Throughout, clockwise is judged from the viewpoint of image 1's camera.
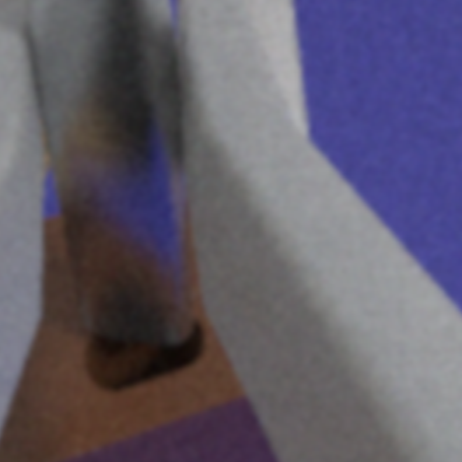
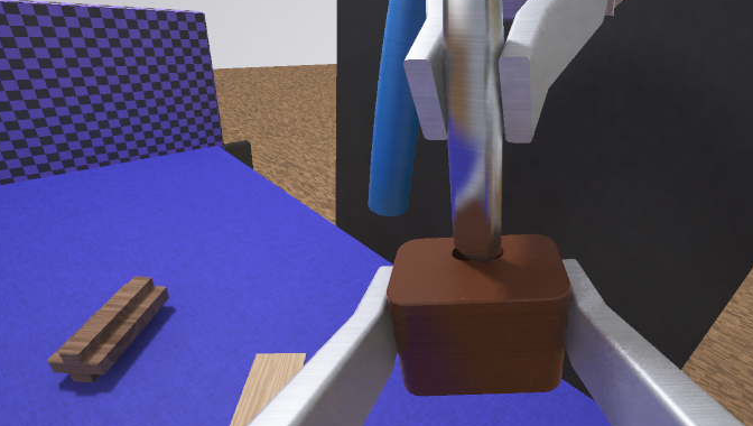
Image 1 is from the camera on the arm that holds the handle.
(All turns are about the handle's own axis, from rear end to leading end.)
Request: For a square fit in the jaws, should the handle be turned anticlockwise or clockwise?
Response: Anticlockwise
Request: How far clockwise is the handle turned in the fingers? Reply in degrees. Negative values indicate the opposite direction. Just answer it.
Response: 13
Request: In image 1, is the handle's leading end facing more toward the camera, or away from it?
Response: Away
